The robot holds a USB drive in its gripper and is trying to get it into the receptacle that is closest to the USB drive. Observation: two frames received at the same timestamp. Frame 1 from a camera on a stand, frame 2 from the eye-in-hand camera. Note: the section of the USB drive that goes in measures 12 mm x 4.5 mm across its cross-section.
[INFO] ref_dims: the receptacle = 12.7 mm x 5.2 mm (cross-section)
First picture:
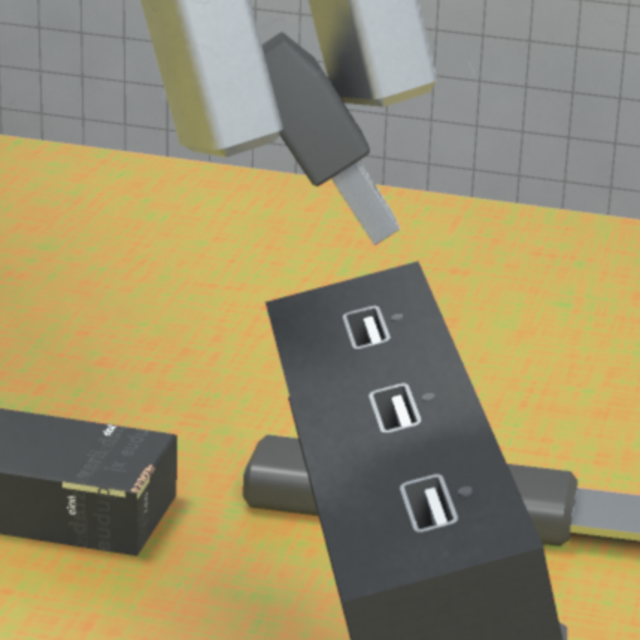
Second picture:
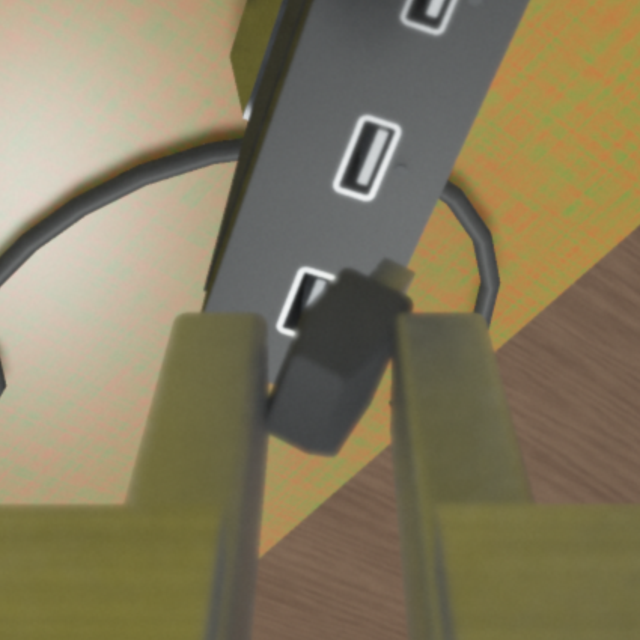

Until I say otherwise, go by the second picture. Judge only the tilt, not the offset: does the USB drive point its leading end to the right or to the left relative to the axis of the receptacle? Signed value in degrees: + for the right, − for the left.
15
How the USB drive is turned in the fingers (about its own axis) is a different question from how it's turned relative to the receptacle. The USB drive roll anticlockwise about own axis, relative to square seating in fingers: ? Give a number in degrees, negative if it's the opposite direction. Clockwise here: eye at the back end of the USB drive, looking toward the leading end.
-21
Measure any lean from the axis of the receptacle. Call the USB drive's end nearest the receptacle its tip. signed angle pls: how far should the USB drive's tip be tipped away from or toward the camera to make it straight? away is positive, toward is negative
-16°
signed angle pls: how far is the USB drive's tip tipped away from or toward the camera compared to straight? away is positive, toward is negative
+16°
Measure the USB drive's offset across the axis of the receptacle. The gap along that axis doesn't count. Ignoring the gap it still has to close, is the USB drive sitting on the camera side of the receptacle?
No
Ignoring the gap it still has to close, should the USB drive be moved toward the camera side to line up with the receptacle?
Yes
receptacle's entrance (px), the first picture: (394, 407)
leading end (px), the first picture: (383, 228)
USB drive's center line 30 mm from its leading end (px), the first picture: (271, 55)
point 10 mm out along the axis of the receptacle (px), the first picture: (381, 351)
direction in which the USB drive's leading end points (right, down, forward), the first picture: [0.53, 0.80, 0.29]
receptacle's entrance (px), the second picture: (366, 158)
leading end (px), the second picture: (383, 303)
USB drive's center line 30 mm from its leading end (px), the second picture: (307, 400)
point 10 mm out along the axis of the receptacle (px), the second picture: (363, 194)
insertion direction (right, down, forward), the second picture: [0.07, -0.54, 0.84]
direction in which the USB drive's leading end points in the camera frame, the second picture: [0.31, -0.27, 0.91]
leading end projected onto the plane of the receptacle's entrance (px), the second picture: (389, 180)
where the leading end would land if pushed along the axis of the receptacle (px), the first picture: (425, 407)
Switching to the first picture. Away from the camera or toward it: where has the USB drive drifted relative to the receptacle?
Toward it
